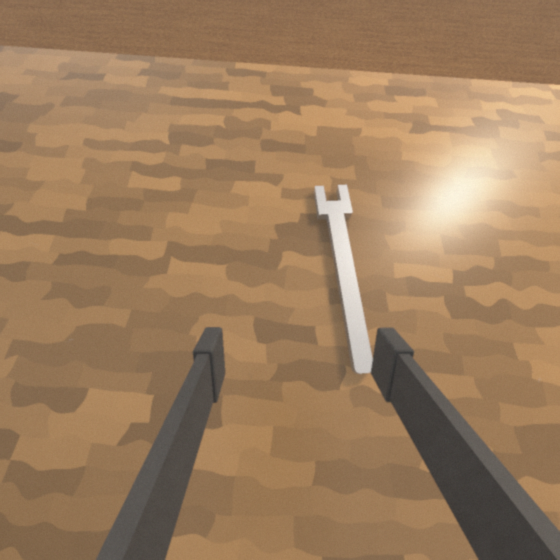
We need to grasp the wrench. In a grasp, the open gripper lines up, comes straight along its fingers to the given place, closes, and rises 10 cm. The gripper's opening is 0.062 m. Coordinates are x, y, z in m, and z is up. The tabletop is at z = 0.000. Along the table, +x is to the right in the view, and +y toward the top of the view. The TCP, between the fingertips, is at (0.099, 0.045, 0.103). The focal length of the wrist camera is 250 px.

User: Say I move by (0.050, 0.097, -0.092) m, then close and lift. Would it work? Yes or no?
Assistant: Yes

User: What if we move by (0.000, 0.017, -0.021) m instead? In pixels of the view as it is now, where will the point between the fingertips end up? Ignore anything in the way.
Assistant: (294, 320)

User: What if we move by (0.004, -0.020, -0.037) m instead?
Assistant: (301, 396)

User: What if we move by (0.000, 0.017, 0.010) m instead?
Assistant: (300, 306)

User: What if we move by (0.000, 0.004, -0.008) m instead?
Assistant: (297, 344)
